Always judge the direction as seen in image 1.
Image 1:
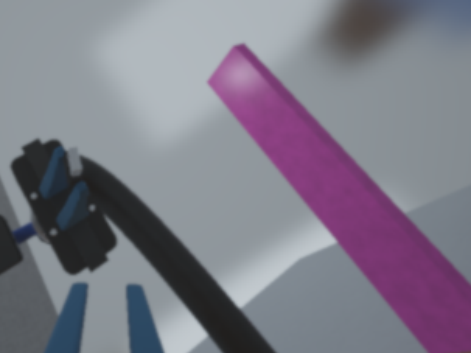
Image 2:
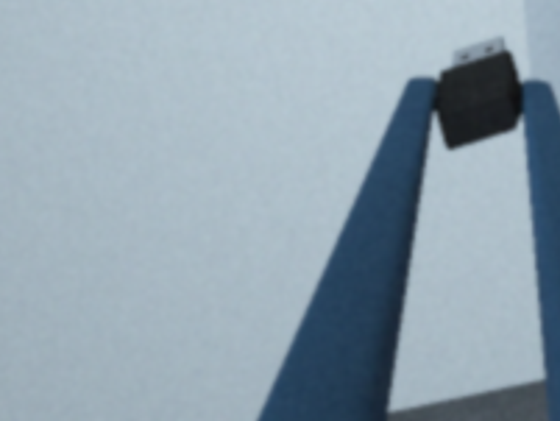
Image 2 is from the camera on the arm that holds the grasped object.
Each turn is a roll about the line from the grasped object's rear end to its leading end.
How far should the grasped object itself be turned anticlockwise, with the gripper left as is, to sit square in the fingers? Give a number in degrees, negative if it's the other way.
19.1
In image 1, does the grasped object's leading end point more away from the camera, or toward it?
toward
